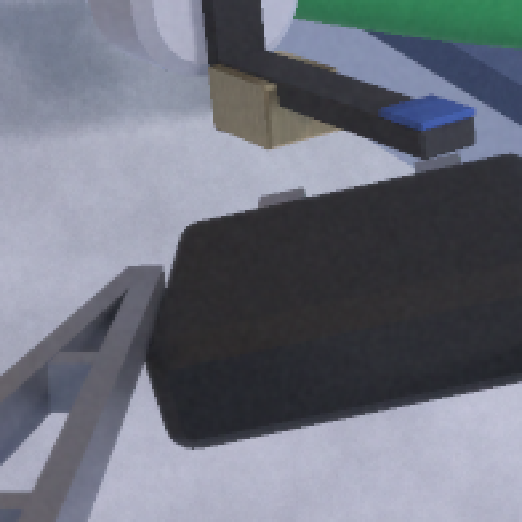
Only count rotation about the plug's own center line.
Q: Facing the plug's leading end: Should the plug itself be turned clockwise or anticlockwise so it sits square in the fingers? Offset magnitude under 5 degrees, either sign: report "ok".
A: anticlockwise
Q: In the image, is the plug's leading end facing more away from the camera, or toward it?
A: away
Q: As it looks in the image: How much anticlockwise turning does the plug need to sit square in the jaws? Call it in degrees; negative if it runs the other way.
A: -13
